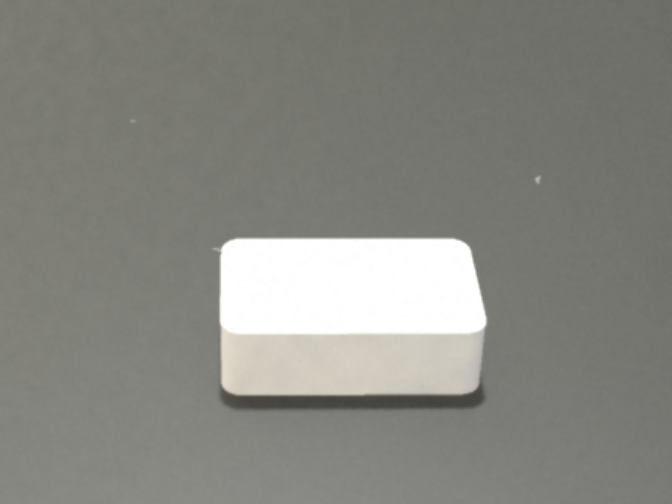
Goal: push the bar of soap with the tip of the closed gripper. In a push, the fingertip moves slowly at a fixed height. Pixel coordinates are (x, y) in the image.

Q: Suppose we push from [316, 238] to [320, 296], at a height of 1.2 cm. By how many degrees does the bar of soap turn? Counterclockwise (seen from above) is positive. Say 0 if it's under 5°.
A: 15
